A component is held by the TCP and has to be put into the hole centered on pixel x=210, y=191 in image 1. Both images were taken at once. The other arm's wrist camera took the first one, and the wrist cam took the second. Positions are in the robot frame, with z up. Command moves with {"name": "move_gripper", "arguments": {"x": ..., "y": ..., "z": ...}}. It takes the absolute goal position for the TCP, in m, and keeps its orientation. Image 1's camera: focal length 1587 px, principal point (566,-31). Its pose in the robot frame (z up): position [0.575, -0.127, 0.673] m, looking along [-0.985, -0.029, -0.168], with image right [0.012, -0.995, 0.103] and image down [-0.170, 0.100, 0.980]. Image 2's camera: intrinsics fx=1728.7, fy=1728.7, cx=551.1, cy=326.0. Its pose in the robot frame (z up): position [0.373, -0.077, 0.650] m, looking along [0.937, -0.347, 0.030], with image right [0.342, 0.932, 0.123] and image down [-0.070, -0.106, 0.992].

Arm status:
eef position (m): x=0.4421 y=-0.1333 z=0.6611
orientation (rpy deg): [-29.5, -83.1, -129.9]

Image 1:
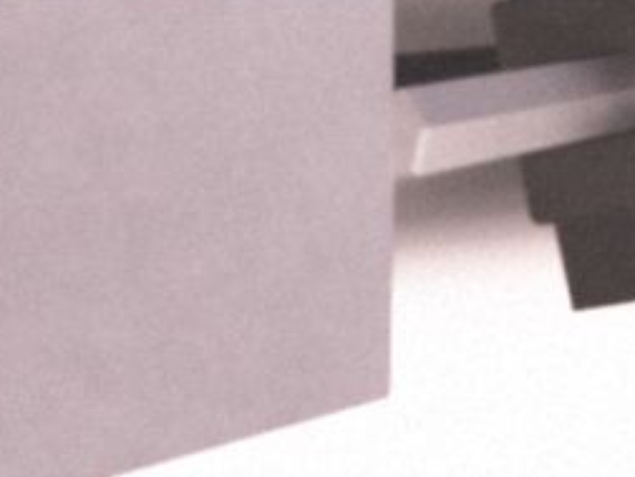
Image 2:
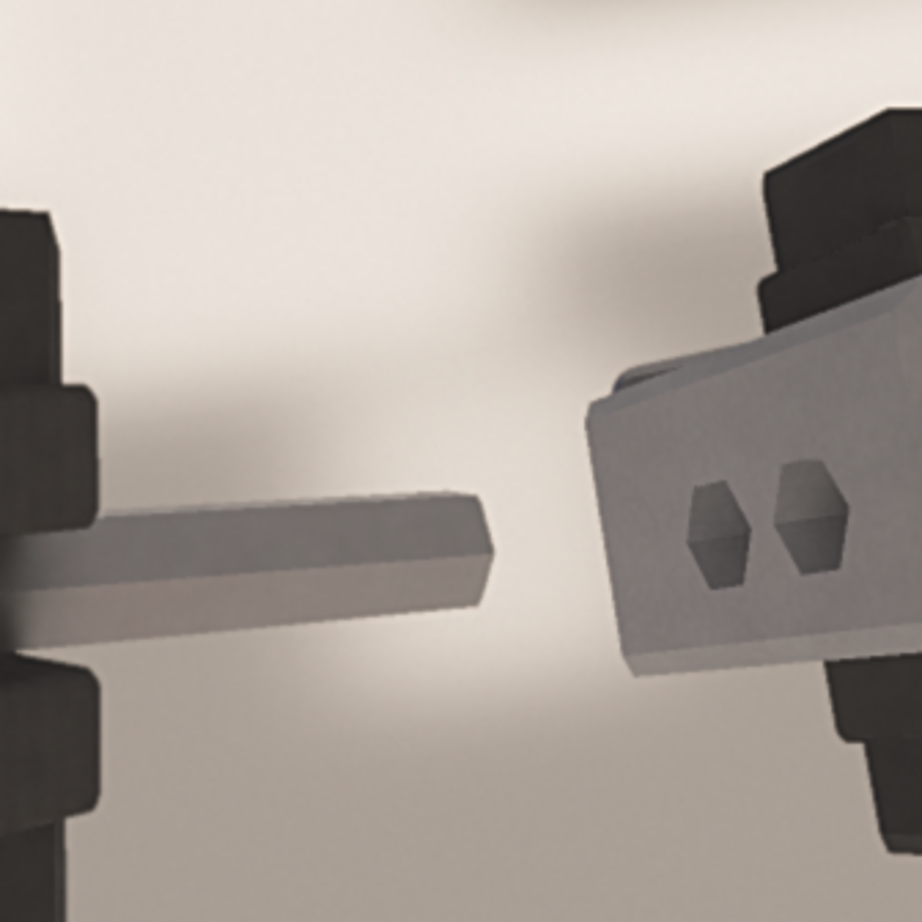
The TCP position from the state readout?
x=0.4421 y=-0.1333 z=0.6611

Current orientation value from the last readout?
[-29.5, -83.1, -129.9]

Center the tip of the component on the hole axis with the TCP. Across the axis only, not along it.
{"name": "move_gripper", "arguments": {"x": 0.4464, "y": -0.1384, "z": 0.6634}}
